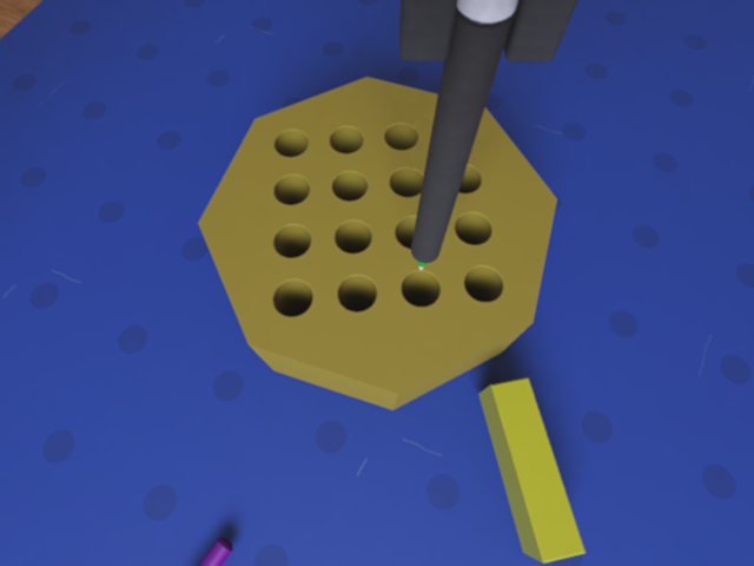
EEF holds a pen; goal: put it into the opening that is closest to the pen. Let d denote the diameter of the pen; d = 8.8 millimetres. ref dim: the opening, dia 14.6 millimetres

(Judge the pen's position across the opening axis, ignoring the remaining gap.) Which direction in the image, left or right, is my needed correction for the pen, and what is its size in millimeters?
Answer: Right, 1.7 mm
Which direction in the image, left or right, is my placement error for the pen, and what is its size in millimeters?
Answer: Left, 1.7 mm
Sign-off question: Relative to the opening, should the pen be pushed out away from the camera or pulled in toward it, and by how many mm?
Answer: Out away from the camera, 2.3 mm
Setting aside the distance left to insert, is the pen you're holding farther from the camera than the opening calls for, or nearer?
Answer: Nearer
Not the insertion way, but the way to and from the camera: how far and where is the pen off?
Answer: 2.3 mm too close to the camera
